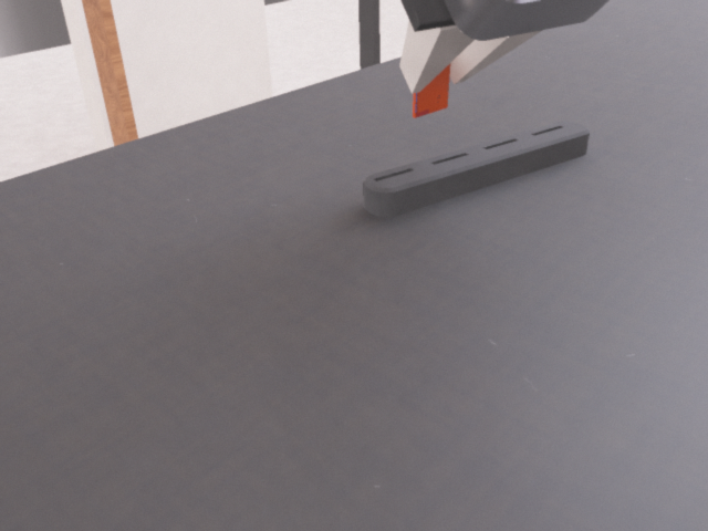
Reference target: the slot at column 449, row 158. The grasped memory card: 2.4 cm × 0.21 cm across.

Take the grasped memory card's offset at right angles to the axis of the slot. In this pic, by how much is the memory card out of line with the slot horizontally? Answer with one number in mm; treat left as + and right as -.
+12.3 mm
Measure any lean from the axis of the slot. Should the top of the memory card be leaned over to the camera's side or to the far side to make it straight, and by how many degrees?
To the far side, 8 degrees.
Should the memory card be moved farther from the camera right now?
No
